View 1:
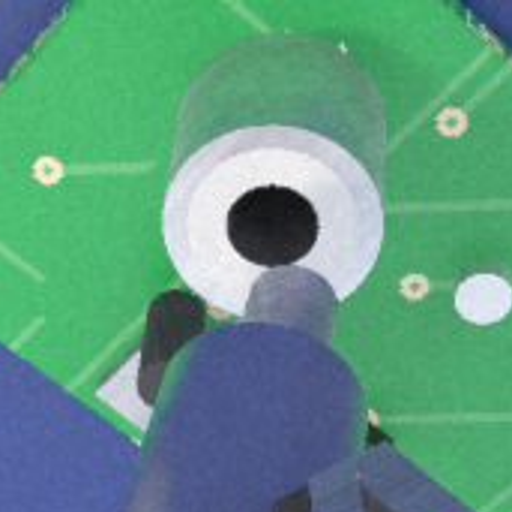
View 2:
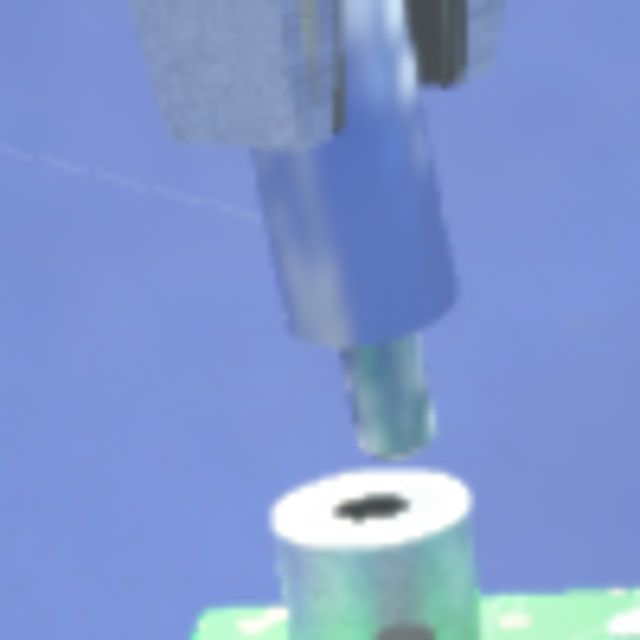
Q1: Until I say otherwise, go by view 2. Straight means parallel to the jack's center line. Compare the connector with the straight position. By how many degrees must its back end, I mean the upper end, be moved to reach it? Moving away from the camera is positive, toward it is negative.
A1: +7°
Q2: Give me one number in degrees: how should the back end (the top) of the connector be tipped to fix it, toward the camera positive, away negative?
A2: -7°
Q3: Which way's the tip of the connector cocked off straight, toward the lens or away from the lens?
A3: Away
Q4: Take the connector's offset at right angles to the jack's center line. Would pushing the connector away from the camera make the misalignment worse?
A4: No
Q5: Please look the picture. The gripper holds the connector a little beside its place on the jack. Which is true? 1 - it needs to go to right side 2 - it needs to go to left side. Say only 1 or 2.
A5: 2
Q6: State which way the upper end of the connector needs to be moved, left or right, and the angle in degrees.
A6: Right, 4 degrees
